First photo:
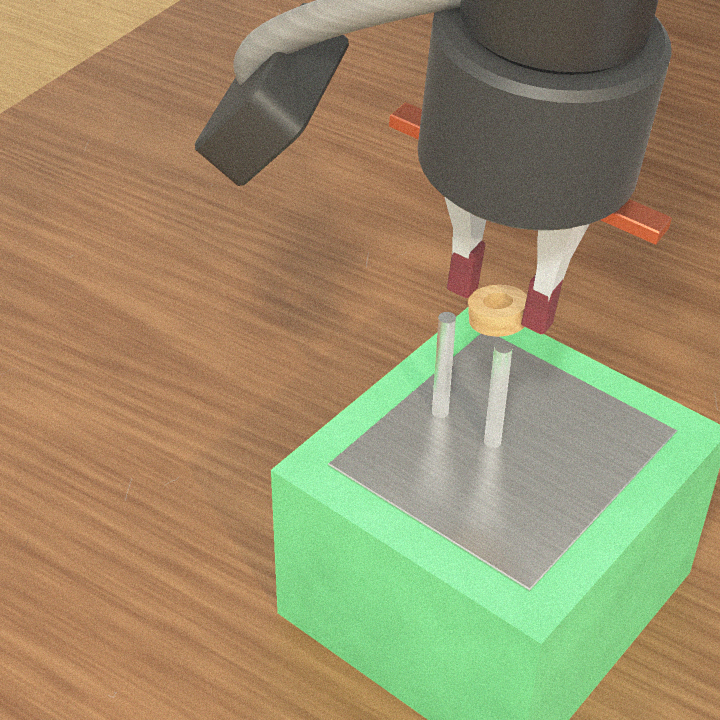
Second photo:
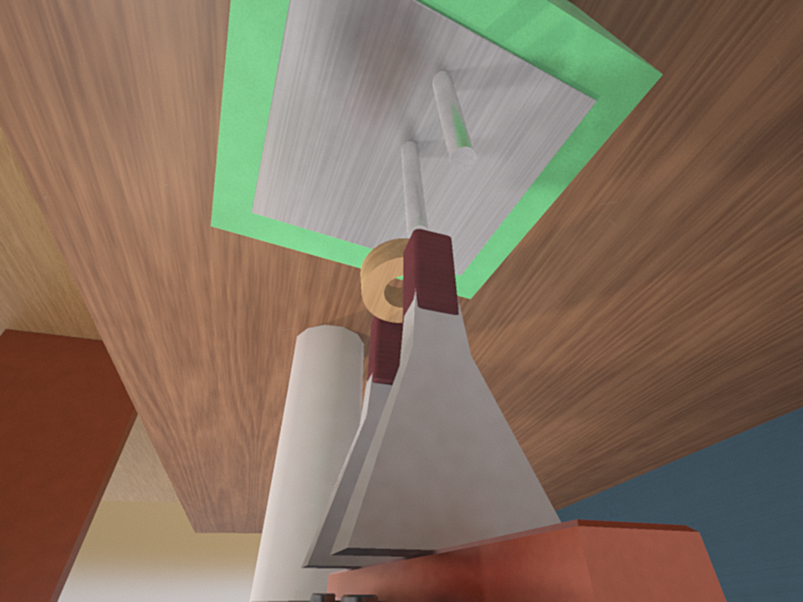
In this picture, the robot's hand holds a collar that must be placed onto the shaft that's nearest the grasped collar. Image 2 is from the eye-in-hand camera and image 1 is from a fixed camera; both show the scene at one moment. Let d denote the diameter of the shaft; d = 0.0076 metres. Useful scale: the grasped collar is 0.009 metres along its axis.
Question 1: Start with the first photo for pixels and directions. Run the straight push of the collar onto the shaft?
No. Swing the collar's back end 7 degrees right and 6 degrees toward the camera, pivoting on its leading end. Shift the collar 3.1 mm right and 6.2 mm away from the camera. Then push it straight on.
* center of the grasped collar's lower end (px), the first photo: (498, 319)
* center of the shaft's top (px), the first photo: (503, 347)
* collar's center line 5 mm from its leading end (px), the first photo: (498, 309)
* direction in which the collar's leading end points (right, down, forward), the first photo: [0.09, 0.81, 0.58]
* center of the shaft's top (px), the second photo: (418, 234)
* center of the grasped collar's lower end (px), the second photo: (401, 272)
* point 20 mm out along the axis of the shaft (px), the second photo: (423, 277)
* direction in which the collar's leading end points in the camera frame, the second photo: [-0.13, -0.67, 0.74]
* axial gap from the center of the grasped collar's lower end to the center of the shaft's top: 19.9 mm
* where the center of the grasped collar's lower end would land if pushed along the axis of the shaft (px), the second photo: (398, 229)
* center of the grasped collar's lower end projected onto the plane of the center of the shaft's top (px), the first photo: (494, 356)
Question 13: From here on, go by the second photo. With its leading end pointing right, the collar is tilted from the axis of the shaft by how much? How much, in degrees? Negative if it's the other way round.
-5
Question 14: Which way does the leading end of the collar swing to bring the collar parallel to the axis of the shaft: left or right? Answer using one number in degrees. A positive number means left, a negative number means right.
-5
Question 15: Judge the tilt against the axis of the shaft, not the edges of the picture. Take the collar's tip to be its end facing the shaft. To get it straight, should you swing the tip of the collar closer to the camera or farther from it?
closer
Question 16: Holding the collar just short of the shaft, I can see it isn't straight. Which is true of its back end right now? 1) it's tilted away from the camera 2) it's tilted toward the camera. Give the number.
2
